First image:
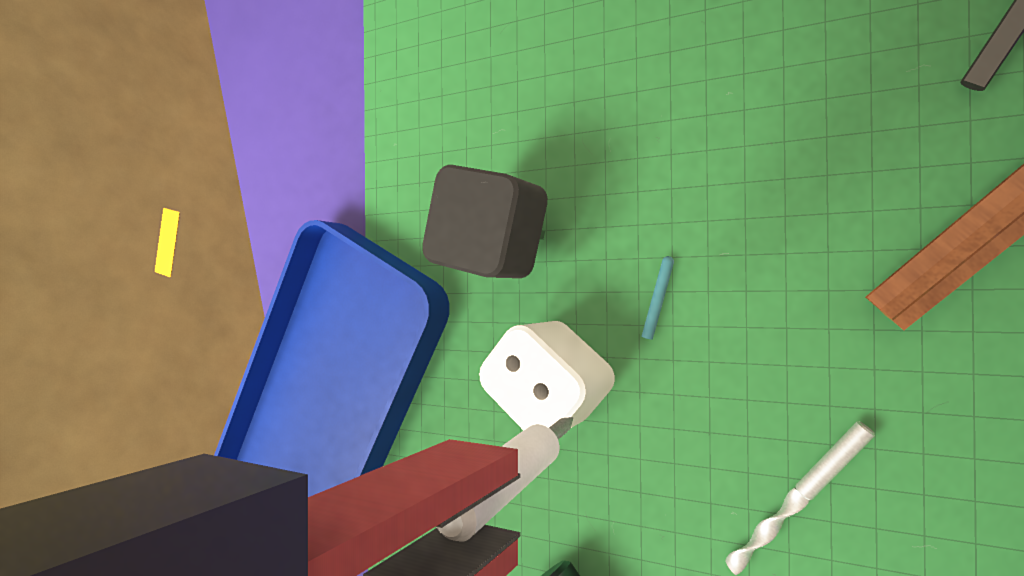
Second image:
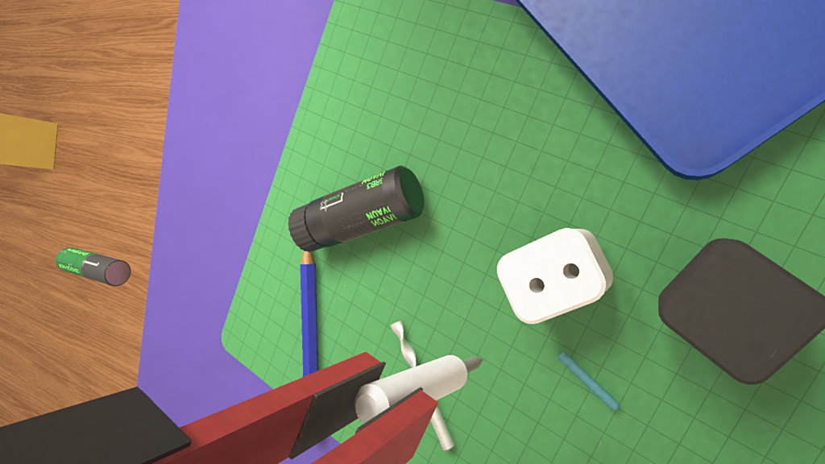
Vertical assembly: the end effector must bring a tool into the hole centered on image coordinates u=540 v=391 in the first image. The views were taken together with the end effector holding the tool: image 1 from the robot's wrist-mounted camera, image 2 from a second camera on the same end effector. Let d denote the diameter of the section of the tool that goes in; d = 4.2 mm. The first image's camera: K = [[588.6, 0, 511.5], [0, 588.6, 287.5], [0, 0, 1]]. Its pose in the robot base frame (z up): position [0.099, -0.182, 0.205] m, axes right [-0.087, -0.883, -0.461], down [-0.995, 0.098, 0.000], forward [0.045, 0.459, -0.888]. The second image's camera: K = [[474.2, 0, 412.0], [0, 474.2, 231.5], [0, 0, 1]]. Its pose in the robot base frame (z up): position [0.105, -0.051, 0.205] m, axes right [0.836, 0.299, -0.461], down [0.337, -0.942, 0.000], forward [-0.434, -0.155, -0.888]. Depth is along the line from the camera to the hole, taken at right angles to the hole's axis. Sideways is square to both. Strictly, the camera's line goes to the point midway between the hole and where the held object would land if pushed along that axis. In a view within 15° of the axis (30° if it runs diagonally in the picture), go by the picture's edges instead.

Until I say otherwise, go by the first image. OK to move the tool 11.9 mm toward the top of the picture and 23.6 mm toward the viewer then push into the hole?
No. That move goes the wrong way. Swing the tool's back end 5 degrees toward the top of the picture and 3 degrees toward the viewer, pivoting on its tip. Shift the tool 11.9 mm toward the top of the picture and 23.6 mm away from the viewer. Then slide it straight in.
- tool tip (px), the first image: [572, 418]
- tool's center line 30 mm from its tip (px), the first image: [528, 453]
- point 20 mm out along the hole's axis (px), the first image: [516, 400]
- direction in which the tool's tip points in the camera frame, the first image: [0.46, -0.11, 0.88]
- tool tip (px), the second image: [482, 359]
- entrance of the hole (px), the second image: [536, 285]
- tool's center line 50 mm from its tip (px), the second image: [404, 392]
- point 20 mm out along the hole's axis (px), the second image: [524, 290]
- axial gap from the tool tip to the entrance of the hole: 35.3 mm
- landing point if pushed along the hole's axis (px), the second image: [509, 339]
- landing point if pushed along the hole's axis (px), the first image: [609, 398]

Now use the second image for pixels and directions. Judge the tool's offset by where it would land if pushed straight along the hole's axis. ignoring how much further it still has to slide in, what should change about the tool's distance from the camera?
make it closer

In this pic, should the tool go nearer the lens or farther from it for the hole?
Nearer

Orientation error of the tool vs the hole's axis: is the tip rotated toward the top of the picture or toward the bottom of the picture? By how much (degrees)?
down, 5 degrees

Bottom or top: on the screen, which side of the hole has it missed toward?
bottom

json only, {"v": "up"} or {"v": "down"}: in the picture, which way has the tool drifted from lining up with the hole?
{"v": "down"}
